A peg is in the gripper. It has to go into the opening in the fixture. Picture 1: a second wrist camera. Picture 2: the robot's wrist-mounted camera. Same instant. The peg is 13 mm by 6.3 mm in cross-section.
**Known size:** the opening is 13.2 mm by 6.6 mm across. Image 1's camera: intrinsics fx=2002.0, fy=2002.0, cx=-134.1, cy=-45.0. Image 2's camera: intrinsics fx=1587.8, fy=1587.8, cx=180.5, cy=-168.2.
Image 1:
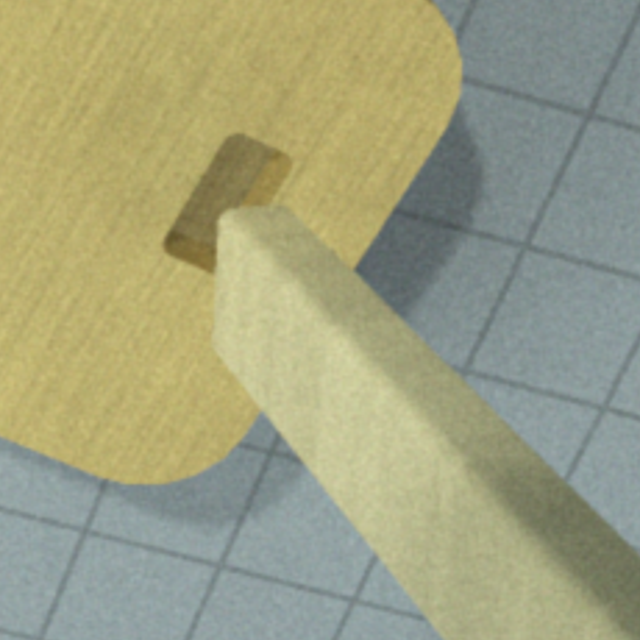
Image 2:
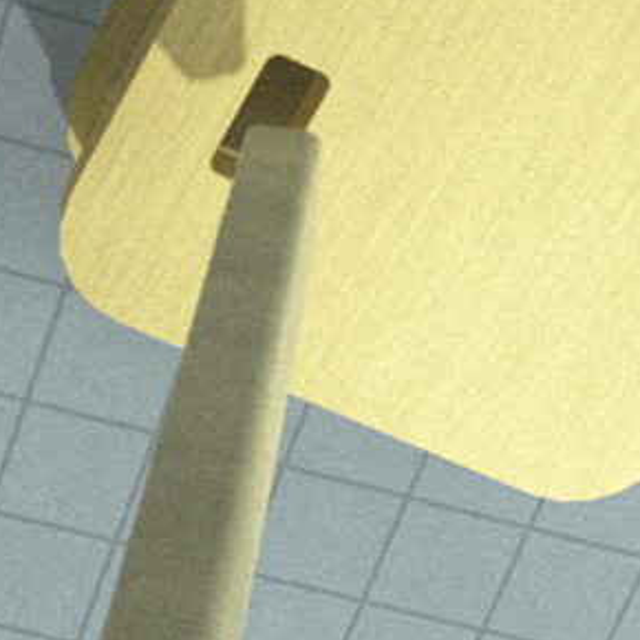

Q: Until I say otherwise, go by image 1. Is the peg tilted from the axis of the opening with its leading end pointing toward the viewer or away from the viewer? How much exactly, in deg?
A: 1.0° away
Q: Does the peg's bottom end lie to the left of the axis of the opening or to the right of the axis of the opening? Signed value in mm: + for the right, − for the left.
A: 0.1
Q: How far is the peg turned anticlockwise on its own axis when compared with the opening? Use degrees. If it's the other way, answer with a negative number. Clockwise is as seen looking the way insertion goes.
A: 25.3
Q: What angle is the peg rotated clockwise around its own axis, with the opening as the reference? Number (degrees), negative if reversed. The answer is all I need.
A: -25.3
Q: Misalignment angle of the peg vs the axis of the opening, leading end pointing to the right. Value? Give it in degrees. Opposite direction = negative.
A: -14.1
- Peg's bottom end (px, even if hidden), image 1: (248, 276)
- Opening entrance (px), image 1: (226, 204)
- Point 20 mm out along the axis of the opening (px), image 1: (264, 332)
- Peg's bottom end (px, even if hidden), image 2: (281, 189)
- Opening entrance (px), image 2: (269, 124)
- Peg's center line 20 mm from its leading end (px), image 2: (244, 347)
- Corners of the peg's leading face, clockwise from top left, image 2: (256, 127), (313, 134), (306, 249), (251, 242)
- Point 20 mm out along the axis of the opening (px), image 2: (293, 242)
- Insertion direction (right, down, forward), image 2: [-0.04, -0.29, 0.96]
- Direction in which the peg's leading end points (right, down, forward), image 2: [0.19, -0.36, 0.91]
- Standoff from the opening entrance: 11.8 mm
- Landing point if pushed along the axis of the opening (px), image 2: (269, 124)
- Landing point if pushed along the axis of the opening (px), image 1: (227, 204)
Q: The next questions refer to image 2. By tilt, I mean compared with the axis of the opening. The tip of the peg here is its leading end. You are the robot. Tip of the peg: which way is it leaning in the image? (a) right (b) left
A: a
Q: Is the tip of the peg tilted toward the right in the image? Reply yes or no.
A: yes
